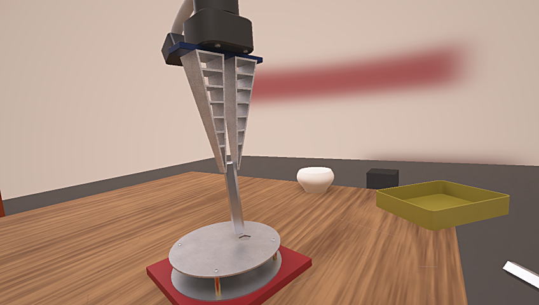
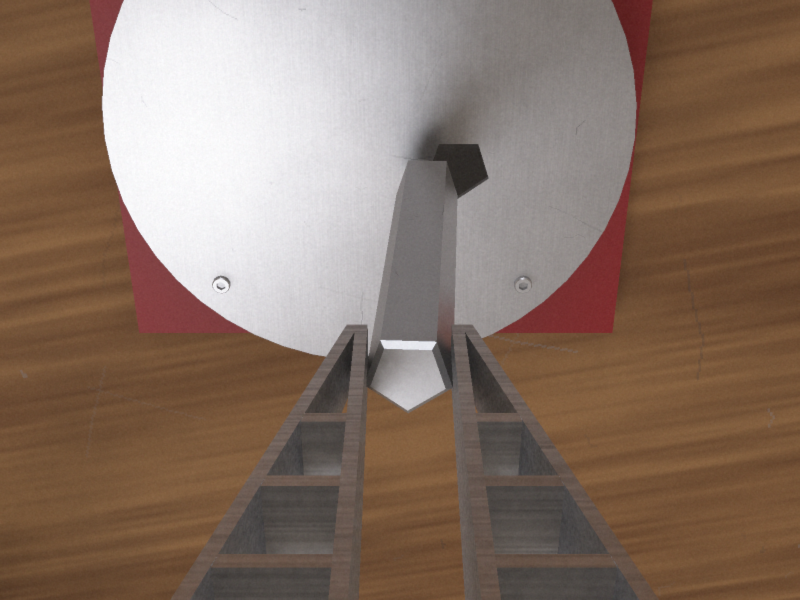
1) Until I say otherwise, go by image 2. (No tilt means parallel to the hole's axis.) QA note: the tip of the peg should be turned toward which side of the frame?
Left
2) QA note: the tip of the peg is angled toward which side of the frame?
Right
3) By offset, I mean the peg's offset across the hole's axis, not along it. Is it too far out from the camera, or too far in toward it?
Too far in toward the camera, 1 mm.
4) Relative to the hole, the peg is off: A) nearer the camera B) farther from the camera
A
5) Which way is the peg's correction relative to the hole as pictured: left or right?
Right
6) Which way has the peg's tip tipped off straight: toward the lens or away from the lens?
Away from the lens, by 2°.
